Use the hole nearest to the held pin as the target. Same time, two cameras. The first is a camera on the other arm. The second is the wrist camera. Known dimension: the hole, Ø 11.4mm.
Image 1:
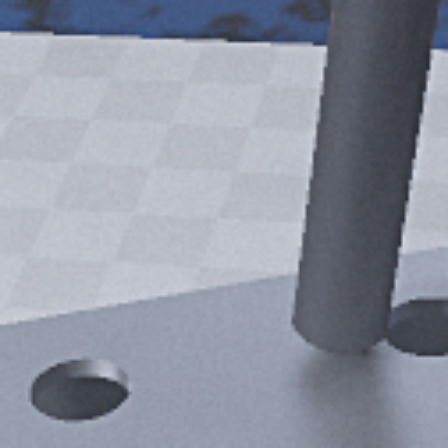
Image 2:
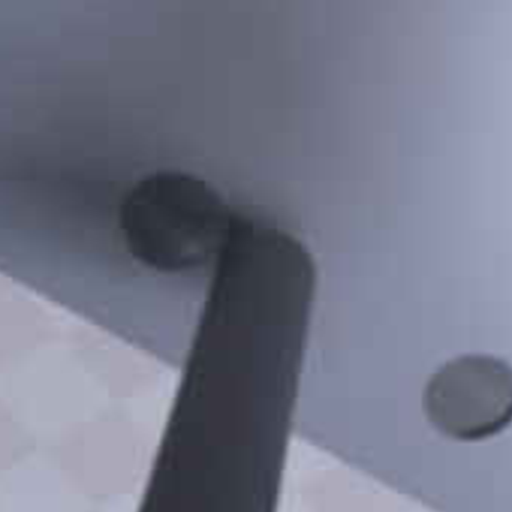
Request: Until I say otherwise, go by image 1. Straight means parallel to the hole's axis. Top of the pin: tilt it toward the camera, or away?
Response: Toward
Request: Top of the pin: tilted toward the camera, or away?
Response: Away
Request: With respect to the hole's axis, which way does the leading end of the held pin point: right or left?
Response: left
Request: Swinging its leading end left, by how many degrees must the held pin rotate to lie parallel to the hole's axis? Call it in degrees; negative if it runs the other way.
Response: -8
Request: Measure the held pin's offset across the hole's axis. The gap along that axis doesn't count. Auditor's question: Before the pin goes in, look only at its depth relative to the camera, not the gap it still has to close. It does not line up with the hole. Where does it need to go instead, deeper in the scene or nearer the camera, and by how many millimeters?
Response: Deeper in the scene, 4 mm
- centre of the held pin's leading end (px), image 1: [338, 333]
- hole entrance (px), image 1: [431, 326]
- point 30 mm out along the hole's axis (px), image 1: [431, 96]
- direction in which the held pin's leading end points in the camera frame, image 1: [-0.07, 0.78, 0.62]
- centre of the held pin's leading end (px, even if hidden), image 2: [267, 273]
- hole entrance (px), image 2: [172, 222]
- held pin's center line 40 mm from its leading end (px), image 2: [221, 457]
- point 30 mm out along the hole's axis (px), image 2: [171, 362]
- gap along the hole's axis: 2 mm
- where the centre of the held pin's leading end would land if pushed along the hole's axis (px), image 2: [265, 263]
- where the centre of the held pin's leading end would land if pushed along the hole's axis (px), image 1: [338, 350]
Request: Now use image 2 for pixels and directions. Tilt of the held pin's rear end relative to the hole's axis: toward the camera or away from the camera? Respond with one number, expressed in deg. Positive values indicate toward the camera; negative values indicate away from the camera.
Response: 4
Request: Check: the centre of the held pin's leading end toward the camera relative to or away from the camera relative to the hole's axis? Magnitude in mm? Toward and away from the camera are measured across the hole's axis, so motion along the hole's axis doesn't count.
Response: away, 6 mm
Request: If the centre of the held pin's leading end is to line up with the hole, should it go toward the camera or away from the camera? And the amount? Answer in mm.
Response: toward, 6 mm
